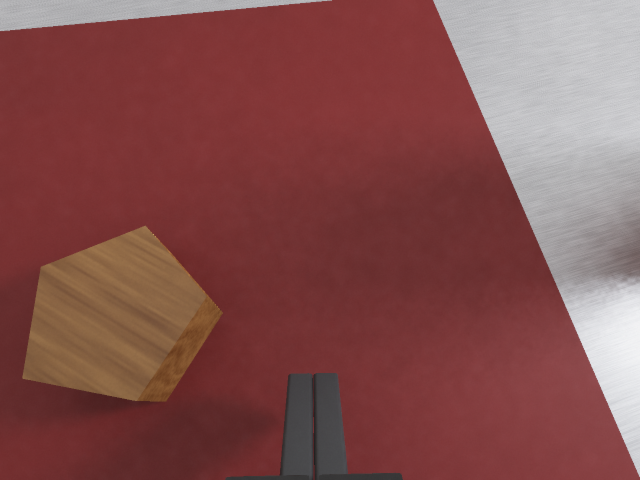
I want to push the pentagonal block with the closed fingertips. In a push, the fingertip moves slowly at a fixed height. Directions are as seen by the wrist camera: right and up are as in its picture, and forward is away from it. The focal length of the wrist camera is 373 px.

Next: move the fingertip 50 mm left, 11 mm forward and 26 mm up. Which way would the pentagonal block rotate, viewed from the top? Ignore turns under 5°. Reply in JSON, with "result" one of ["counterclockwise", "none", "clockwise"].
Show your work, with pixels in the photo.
The push goes from [313, 390] to [170, 302].
In the photo, it goes mostly left.
The center of mass is at [128, 316]. Projected to the push's height, it's at [124, 315].
The push's line passes above the center of mass.
Pushing left, above the center of mass, turns it counterclockwise.
Answer: {"result": "counterclockwise"}

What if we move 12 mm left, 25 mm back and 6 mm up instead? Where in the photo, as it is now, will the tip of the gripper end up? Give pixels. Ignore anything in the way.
[264, 406]

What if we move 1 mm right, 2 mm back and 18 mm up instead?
[316, 334]
